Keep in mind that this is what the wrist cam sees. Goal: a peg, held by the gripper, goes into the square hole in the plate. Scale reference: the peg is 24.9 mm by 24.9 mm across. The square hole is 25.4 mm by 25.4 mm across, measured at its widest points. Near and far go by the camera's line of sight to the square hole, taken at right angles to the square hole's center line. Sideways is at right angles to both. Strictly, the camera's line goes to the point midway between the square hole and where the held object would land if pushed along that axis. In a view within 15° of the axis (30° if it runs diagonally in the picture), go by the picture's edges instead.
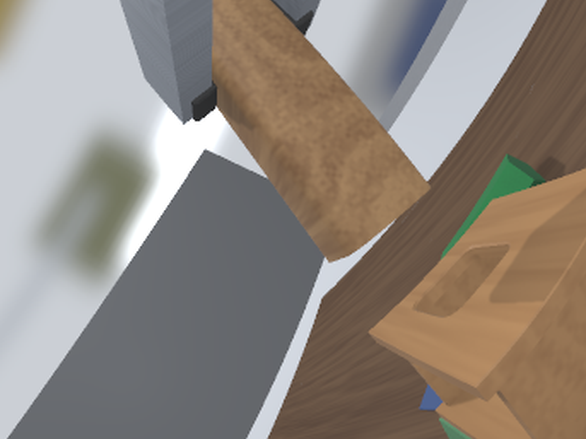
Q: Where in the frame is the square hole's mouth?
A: (460, 277)

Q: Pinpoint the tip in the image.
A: (378, 227)

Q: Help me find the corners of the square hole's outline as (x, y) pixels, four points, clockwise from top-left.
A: (466, 246), (514, 241), (450, 317), (410, 307)

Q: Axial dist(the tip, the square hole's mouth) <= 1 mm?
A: no

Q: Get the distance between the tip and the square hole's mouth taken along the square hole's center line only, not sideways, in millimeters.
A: 28.9 mm

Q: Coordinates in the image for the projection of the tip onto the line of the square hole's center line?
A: (397, 200)

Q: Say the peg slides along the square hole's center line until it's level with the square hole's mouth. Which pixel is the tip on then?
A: (447, 312)

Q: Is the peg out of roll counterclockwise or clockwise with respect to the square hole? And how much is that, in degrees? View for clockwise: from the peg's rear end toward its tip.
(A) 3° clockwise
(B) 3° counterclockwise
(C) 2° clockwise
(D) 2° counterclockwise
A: B

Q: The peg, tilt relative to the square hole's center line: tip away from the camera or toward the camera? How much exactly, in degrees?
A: toward, 6°

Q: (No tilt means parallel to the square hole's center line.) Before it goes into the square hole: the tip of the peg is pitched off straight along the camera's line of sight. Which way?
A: Toward the lens

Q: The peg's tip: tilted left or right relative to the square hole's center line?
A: left

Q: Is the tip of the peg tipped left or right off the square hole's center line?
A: left

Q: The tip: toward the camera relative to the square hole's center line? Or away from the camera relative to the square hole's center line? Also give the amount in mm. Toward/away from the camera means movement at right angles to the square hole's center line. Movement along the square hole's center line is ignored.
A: toward, 12.5 mm

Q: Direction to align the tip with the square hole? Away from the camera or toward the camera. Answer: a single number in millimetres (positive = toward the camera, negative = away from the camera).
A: -12.5

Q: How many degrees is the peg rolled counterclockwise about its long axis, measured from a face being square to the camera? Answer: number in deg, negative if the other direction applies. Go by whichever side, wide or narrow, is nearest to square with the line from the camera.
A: 20
